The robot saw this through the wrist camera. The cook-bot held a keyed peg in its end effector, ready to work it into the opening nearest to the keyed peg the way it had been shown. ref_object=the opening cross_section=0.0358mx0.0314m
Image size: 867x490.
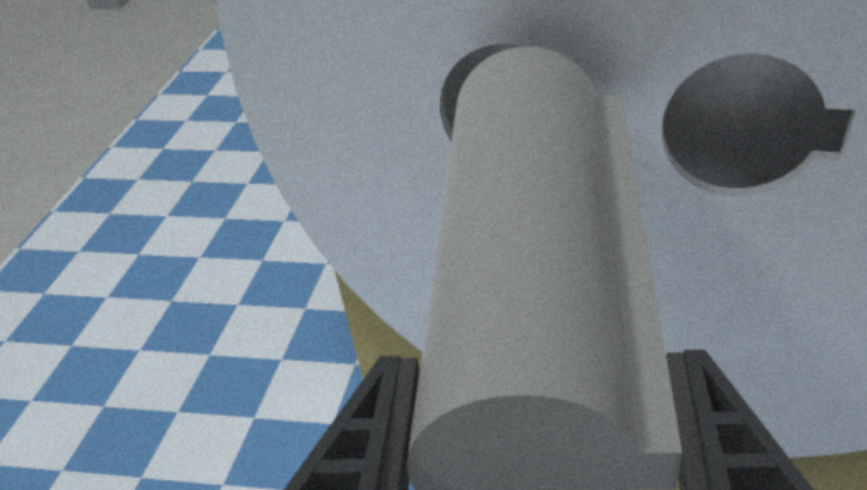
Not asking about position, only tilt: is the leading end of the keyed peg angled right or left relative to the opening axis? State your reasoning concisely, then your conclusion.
Leading end at (527, 115)
50 mm back along its center line: (525, 281)
If it were straight, that would be at (465, 281)
The difference has a component of 55.5 px right
At about 6.66 px/mm, that's 55.5 / 6.66 = 8.3 mm
Its tail end leans asin(8.3 / 50) = 10° that way, so its leading end points left
Final answer: left
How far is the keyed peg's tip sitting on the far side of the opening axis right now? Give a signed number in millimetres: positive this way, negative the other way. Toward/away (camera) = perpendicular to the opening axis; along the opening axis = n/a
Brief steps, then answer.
Leading end at (527, 115), opening at (512, 116)
Gap along the axis ≈ 10.0 mm
Pushed straight in, it lands at (536, 91)
Its miss has a component of 32.8 px to the near side
Scale that way ≈ 4.37 px/mm
Offset = 32.8 / 4.37 = 7.5 mm
Final answer: -7.5
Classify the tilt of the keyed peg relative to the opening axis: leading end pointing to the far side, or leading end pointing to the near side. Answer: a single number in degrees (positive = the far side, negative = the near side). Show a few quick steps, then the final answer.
Leading end at (527, 115)
50 mm back along its center line: (525, 281)
If it were straight, that would be at (465, 281)
The difference has a component of 18.1 px to the near side
At about 4.94 px/mm, that's 18.1 / 4.94 = 3.7 mm
Its tail end leans asin(3.7 / 50) = 4° that way, so its leading end points to the far side
Final answer: 4
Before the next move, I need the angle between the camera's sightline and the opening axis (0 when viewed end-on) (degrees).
31°
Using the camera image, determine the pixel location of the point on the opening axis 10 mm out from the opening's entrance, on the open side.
(502, 141)
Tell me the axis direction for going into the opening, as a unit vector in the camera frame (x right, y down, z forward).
[0.20, -0.70, 0.69]
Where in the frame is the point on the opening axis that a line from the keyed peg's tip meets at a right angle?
(502, 141)
